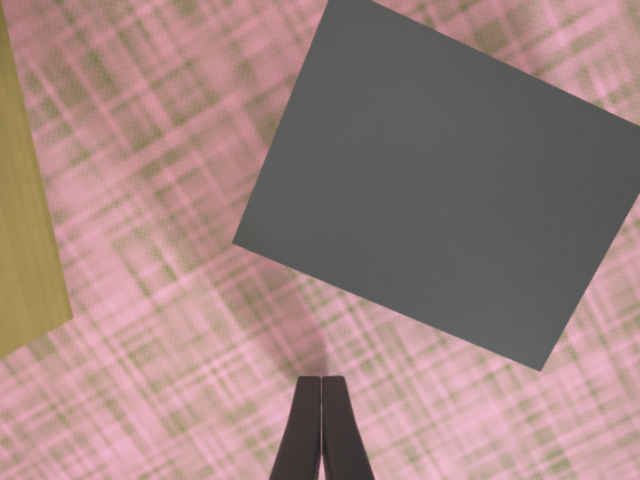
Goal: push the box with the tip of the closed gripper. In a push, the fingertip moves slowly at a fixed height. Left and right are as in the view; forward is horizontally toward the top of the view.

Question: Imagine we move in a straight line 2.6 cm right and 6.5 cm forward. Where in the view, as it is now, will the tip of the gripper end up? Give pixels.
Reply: [399, 216]

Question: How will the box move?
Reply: It slides along with almost no turn.
